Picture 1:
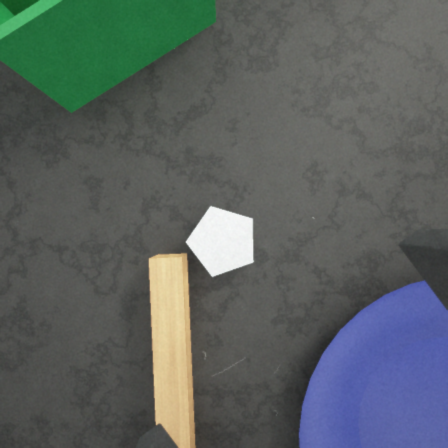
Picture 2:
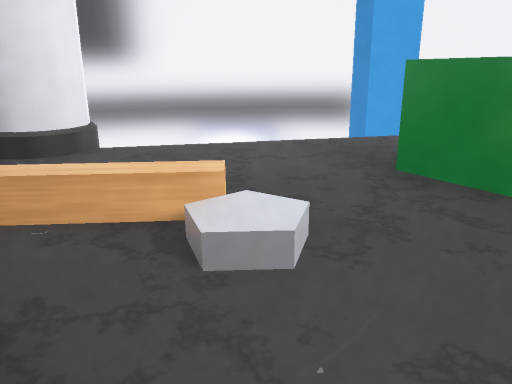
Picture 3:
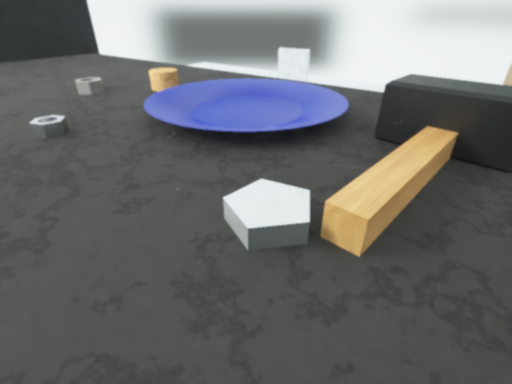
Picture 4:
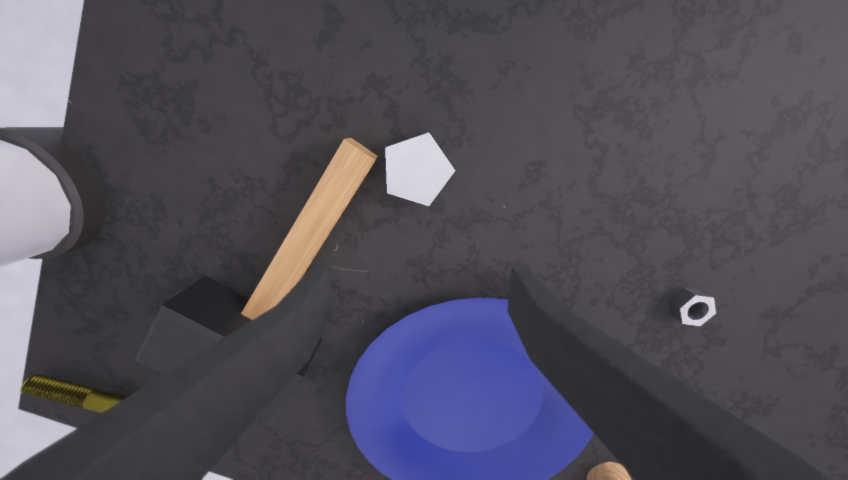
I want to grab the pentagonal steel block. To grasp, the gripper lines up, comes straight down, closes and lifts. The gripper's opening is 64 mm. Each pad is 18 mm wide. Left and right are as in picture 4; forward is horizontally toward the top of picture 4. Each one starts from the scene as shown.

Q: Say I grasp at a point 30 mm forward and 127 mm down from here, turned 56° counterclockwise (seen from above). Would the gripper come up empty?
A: No

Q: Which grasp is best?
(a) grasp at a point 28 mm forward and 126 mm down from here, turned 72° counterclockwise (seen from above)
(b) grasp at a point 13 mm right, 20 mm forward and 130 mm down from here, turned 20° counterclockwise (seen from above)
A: (a)

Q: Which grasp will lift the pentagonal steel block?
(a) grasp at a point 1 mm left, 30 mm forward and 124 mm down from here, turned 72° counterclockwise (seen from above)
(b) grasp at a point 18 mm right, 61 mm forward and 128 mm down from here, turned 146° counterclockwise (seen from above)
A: (a)

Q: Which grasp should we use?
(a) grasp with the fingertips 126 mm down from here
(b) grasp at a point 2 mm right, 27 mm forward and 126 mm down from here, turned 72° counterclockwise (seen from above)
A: (b)

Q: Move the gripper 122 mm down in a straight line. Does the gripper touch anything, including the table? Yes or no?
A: No

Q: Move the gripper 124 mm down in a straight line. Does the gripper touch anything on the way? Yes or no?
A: No
